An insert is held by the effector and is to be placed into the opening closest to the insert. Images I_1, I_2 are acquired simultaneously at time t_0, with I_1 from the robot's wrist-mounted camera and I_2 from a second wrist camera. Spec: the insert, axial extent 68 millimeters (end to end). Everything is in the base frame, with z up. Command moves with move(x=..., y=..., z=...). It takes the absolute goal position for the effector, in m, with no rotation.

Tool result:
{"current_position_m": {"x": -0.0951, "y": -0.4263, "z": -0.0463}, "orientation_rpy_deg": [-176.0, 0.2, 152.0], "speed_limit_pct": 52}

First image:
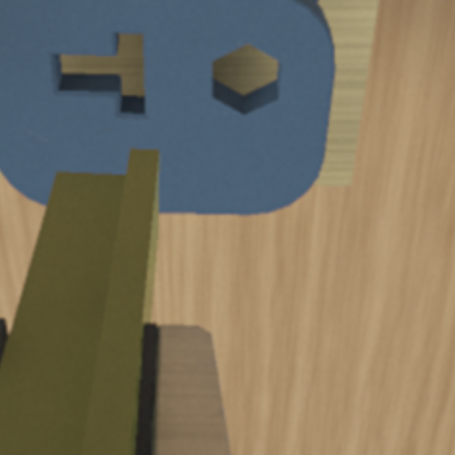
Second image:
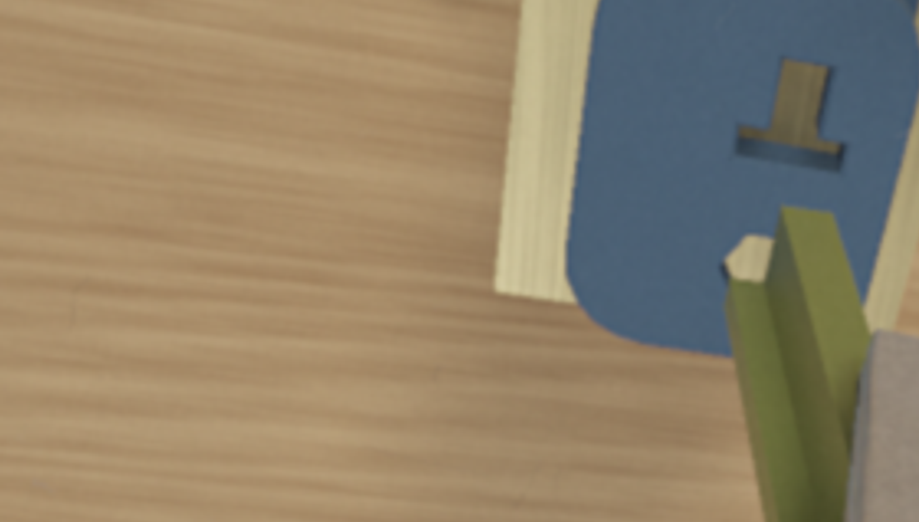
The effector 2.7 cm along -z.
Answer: move(x=-0.0951, y=-0.4263, z=-0.0733)
